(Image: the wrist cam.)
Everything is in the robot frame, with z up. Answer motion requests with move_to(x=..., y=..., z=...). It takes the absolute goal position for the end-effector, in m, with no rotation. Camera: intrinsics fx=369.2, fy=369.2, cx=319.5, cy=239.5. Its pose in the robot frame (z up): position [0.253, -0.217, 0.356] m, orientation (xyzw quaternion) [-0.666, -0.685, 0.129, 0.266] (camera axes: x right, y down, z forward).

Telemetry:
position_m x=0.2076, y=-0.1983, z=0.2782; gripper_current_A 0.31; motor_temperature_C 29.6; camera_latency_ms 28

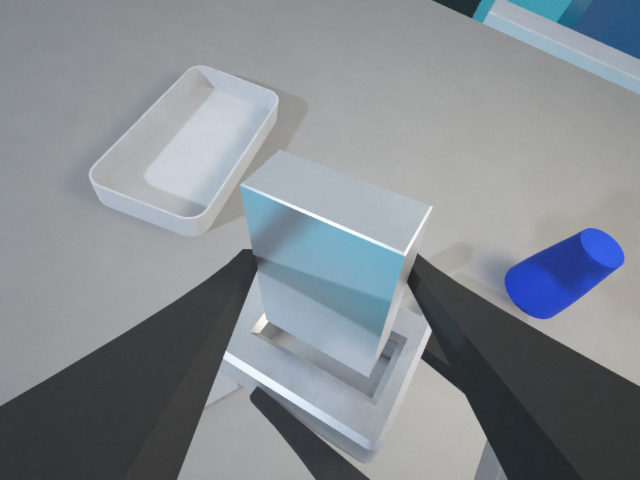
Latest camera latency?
28 ms
